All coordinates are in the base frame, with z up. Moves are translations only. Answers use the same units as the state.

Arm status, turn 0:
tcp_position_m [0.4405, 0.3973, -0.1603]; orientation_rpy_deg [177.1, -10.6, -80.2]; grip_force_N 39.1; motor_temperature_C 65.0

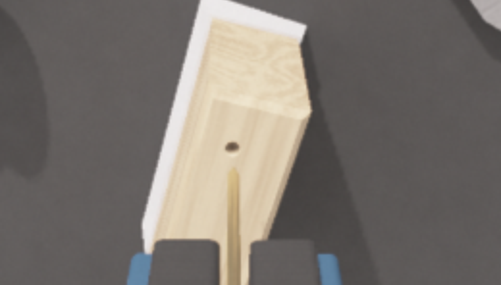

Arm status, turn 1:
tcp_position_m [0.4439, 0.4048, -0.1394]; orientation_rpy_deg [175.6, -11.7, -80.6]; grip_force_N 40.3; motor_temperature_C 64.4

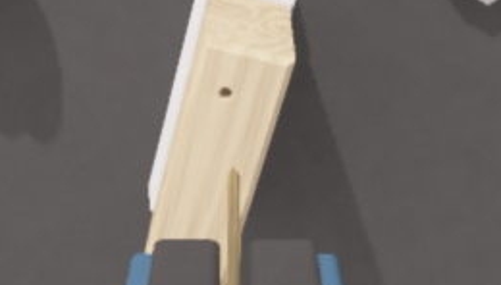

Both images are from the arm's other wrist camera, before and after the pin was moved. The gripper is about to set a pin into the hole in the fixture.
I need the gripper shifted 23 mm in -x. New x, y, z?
[0.4209, 0.4048, -0.1394]

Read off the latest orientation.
[175.6, -11.7, -80.6]
